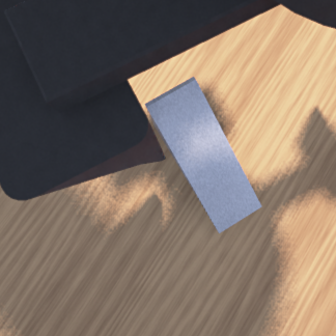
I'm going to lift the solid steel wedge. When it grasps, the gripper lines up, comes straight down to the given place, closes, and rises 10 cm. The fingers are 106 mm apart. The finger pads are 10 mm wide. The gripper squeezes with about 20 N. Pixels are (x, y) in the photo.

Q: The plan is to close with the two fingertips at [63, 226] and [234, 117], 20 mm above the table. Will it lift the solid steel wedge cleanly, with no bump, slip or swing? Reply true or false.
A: true
